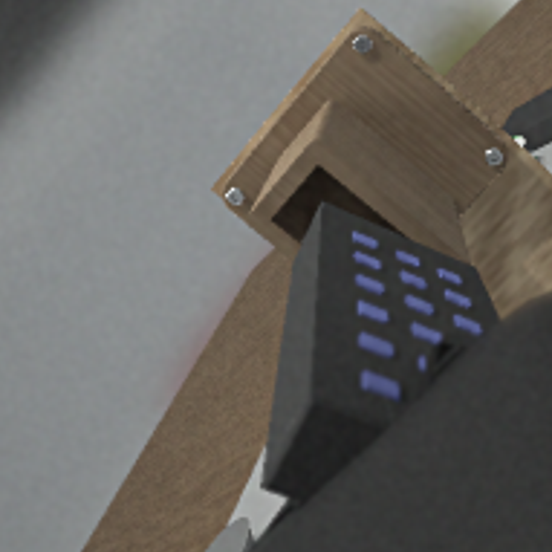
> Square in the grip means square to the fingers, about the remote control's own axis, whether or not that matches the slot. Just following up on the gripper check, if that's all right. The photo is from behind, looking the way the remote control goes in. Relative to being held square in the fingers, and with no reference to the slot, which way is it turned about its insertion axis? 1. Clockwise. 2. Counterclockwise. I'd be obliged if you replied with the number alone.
2
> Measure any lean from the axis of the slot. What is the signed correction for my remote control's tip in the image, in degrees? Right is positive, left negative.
3°
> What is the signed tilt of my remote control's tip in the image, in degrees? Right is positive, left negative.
-3°
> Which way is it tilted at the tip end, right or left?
left
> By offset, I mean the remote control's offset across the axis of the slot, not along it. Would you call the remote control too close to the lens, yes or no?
No
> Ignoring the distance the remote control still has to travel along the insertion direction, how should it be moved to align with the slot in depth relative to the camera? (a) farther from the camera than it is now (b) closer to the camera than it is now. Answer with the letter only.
b
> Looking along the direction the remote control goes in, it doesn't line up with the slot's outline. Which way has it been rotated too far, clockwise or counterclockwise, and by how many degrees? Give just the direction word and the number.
counterclockwise 15
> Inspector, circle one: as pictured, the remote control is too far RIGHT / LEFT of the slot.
Right
